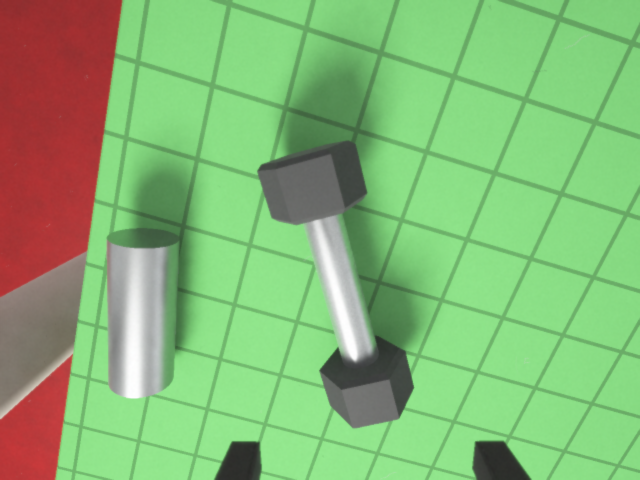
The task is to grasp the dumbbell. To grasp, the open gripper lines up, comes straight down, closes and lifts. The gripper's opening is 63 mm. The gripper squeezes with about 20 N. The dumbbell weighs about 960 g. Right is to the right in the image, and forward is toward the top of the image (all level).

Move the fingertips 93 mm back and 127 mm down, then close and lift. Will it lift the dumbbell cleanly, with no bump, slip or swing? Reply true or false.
false

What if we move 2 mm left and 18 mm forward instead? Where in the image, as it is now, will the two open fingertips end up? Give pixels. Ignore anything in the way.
(251, 403) and (472, 402)

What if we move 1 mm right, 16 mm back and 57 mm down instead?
(284, 383) and (426, 382)

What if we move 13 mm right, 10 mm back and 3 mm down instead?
(305, 472) and (508, 472)

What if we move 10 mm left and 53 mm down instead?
(256, 356) and (405, 355)
